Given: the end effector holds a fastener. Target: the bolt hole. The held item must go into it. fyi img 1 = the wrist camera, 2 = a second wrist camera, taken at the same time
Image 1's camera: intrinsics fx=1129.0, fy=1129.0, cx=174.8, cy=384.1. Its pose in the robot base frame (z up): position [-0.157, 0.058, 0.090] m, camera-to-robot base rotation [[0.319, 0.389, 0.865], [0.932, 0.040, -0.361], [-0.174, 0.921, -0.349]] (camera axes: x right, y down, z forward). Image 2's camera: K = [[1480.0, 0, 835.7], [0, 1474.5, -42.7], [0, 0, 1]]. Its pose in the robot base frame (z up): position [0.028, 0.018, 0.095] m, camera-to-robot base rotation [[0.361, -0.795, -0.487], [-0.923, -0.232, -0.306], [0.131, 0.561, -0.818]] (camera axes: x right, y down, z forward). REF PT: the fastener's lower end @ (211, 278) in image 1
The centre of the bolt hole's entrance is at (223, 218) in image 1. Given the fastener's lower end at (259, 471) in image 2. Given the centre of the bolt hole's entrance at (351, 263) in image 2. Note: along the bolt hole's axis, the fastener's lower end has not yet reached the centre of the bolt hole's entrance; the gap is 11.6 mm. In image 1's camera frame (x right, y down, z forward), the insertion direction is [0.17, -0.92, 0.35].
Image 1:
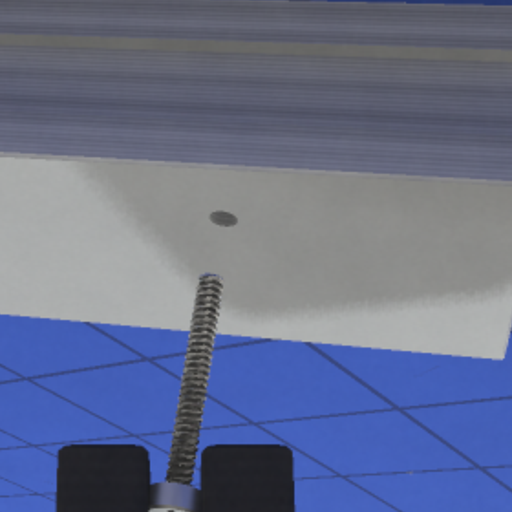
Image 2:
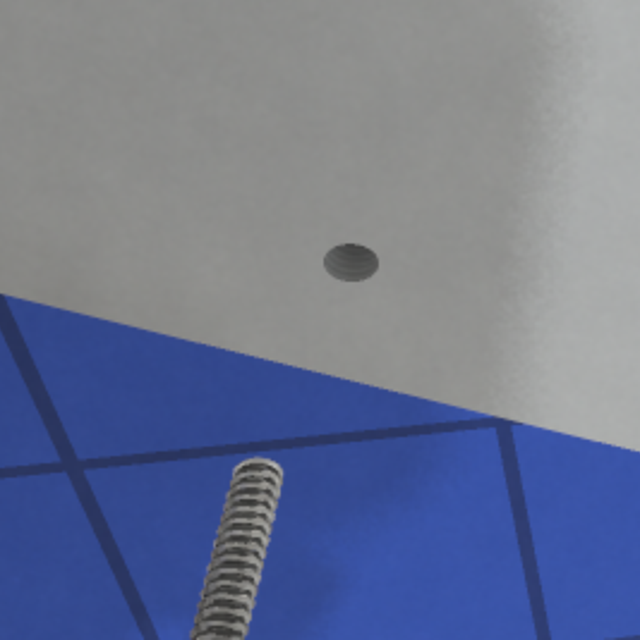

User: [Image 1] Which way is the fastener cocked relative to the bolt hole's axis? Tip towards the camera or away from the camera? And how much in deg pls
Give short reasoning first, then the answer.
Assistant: Tip at (211, 278)
20 mm back along its center line: (183, 450)
If it were straight, that would be at (179, 449)
The difference has a component of 0.0 px towards the camera
At about 2.86 px/mm, that's 0.0 / 2.86 = 0.0 mm
Its rear end leans asin(0.0 / 20) = 0° that way
Answer: 0°
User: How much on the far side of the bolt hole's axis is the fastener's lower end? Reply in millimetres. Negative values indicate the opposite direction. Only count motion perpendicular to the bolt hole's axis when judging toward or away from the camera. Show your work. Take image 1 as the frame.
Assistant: Image 1: tip at (211, 278), bolt hole at (223, 218)
Image 2: tip at (259, 471), bolt hole at (351, 263)
Let g be the gap along the axis, d the offset away from image 1's camera, and s the offset to the right in image 1
s ≈ -0.1 mm
In image 1 it looks 6.6 mm out along the axis: 0.87 g + 0.49 d = 6.6
In image 2 it looks 12.9 mm out along the axis: 0.72 g - 0.63 d - 0.3 s = 12.9
Solving: g = 11.6 mm, d = -7.2 mm
Answer: -7.2
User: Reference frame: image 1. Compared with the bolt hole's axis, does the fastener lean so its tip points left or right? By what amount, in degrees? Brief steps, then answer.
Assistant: Tip at (211, 278)
20 mm back along its center line: (183, 450)
If it were straight, that would be at (179, 449)
The difference has a component of 3.9 px right
At about 9.64 px/mm, that's 3.9 / 9.64 = 0.4 mm
Its rear end leans asin(0.4 / 20) = 1° that way, so its tip points left
Answer: left, 1°
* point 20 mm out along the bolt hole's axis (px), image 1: (195, 372)
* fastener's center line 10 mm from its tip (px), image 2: (221, 622)
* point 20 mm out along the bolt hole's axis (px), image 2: (300, 530)
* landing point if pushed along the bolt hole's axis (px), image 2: (291, 325)
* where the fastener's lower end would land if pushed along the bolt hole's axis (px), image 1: (228, 188)
